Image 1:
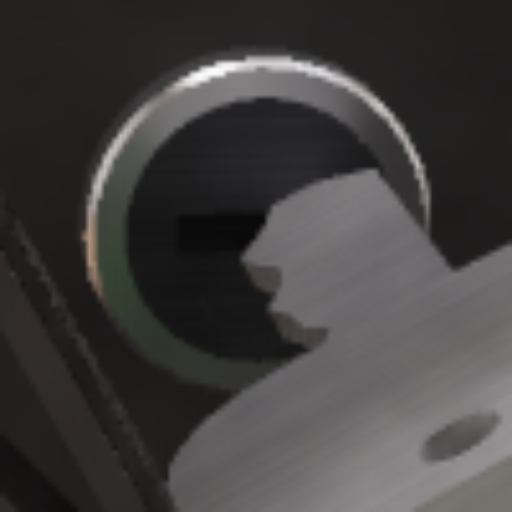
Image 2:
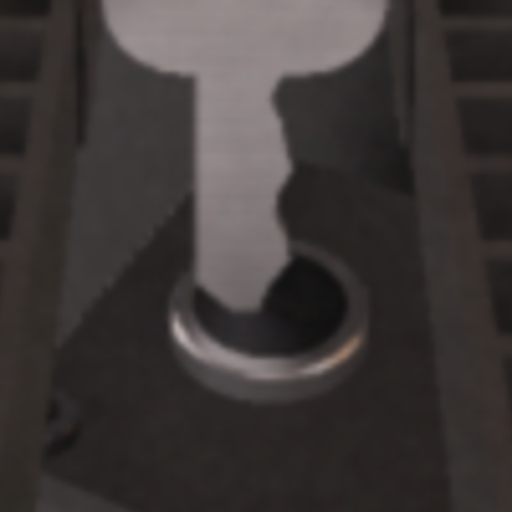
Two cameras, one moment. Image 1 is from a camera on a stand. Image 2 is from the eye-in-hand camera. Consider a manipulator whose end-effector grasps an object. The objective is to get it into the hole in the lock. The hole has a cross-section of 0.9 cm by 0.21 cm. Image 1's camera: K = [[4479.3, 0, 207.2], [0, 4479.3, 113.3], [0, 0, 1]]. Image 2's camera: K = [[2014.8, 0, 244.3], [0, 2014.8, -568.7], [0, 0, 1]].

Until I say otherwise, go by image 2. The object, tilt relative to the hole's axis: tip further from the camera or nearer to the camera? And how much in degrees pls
1.0° further
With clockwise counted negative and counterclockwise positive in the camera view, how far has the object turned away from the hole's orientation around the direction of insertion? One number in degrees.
+27.5°
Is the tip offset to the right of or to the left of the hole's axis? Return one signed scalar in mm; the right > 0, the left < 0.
-2
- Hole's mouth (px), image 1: [260, 230]
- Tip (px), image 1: [301, 208]
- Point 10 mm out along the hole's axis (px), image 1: [292, 281]
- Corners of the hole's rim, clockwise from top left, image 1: [177, 215], [343, 208], [343, 246], [177, 253]
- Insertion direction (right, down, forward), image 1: [-0.15, -0.24, 0.96]
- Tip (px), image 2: [243, 301]
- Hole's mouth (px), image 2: [270, 302]
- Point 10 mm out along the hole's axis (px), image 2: [270, 212]
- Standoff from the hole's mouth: 0 mm
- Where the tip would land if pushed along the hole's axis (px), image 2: [243, 303]
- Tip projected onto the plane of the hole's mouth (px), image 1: [300, 207]
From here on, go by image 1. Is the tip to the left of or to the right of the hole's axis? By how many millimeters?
2 mm right
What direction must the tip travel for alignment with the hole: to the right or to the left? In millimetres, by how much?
2 mm left
